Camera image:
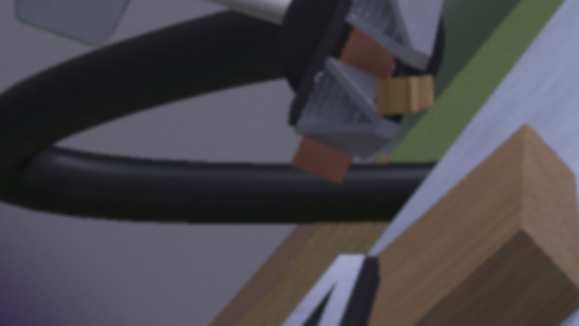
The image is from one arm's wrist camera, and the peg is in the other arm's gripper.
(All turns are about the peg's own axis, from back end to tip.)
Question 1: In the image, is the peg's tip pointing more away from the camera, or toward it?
Toward
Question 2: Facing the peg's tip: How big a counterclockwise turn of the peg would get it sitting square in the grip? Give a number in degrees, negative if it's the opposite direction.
-27
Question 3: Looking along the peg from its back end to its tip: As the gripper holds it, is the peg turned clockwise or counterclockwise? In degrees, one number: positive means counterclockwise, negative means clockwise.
-27
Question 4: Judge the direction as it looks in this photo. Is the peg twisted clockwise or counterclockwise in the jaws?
Counterclockwise
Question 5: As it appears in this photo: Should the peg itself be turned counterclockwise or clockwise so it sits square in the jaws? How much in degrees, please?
27° clockwise
